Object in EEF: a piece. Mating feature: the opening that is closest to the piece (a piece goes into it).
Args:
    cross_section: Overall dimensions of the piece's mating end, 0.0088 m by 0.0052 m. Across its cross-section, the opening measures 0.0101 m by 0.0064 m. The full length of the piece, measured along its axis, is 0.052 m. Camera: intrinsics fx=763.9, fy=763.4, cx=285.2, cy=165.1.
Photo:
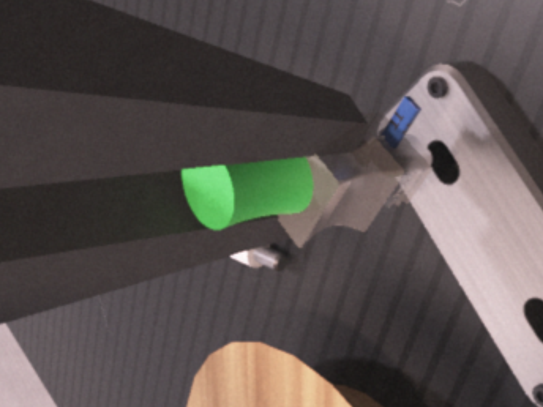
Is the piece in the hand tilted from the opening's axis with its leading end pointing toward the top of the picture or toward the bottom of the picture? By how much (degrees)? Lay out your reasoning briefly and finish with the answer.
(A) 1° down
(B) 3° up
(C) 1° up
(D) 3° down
Leading end at x=416, y=152
50 mm back along its center line: x=219, y=185
If it were straight, that would be at x=216, y=202
The difference has a component of 16.0 px toward the top of the picture
At about 6.15 px/mm, that's 16.0 / 6.15 = 2.6 mm
Its rear end leans asin(2.6 / 50) = 3° that way, so its leading end points toward the bottom of the picture
Answer: D
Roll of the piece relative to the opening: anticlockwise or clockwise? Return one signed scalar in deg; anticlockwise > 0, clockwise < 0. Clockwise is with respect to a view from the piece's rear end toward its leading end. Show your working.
Across its leading end, its midline runs from x=404, y=139 to x=429, y=166
Matched to the opening, that would run from x=407, y=136 to x=426, y=169
So it's rolled about 13° anticlockwise
Answer: 13
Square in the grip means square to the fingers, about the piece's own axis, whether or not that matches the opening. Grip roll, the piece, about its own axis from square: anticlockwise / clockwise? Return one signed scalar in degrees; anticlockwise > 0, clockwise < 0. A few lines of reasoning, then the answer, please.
Across its leading end, its midline runs from x=404, y=139 to x=429, y=166
Square in the fingers, that would run from x=404, y=139 to x=429, y=166
So it's rolled about 0°
Answer: 0
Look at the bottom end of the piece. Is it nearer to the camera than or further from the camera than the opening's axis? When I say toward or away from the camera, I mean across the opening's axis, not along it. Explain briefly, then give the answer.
Leading end at x=416, y=152, opening at x=442, y=162
Gap along the axis ≈ 9.5 mm
Pushed straight in, it lands at x=446, y=145
Its miss has a component of 8.0 px nearer to the camera
Scale that way ≈ 3.68 px/mm
Offset = 8.0 / 3.68 = 2.2 mm
Answer: nearer
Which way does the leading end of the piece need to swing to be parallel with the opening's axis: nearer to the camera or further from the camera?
nearer
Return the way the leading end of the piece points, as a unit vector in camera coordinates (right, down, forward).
[0.75, -0.12, 0.65]
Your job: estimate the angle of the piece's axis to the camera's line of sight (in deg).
40°
